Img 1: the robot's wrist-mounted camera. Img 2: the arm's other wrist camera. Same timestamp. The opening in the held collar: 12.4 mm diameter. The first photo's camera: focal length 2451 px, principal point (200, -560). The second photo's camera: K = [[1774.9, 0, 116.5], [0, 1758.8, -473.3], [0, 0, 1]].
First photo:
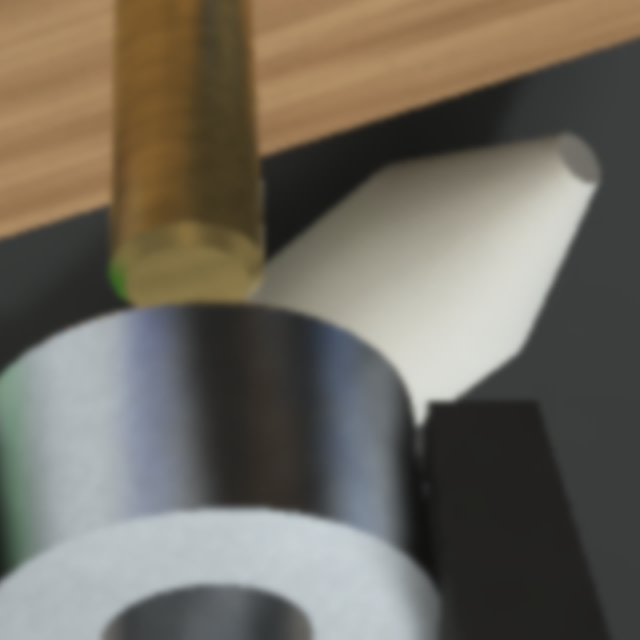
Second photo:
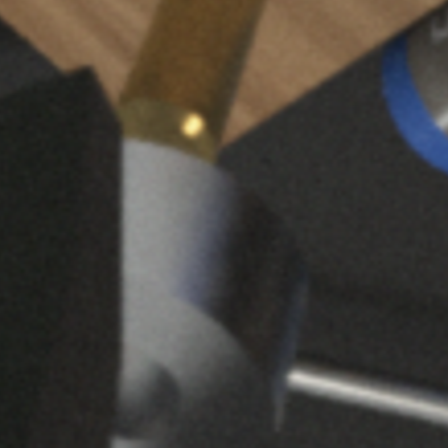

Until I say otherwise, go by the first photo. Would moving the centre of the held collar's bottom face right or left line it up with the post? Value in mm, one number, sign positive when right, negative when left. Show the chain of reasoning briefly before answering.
Leading end at (193, 430), post at (187, 284)
Gap along the axis ≈ 12.5 mm
Pushed straight on, it lands at (190, 257)
Its miss has a component of 3.6 px right
Scale that way ≈ 15.11 px/mm
Offset = 3.6 / 15.11 = 0.2 mm
Answer: -0.2
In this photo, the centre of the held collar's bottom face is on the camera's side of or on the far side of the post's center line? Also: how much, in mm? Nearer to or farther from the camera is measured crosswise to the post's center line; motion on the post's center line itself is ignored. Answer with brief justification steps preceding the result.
The first photo: leading end at (193, 430), post at (187, 284)
The second photo: leading end at (150, 254), post at (158, 151)
Let g be the gap along the axis, d the offset away from the first photo's camera, and s the offset to the right in the first photo
s ≈ 0.2 mm
In the first photo it looks 8.6 mm out along the axis: 0.82 g + 0.57 d = 8.6
In the second photo it looks 2.4 mm across the axis (right is positive): -0.78 d + 0.63 s = 2.4
Solving: g = 12.5 mm, d = -2.9 mm
Answer: 2.9 mm to the camera's side
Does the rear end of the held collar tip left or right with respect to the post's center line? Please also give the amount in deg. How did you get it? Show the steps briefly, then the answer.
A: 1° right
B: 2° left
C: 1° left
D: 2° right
Leading end at (193, 430)
10 mm back along its center line: (203, 587)
If it were straight, that would be at (196, 587)
The difference has a component of 6.9 px right
At about 17.12 px/mm, that's 6.9 / 17.12 = 0.4 mm
Its rear end leans asin(0.4 / 10) = 2° that way, so its leading end points left
Answer: D
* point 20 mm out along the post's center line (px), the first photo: (192, 573)
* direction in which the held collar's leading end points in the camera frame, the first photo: [-0.06, -0.59, 0.81]
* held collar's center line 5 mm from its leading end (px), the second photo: (135, 302)
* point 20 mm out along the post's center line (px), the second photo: (94, 325)
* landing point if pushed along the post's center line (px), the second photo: (187, 149)
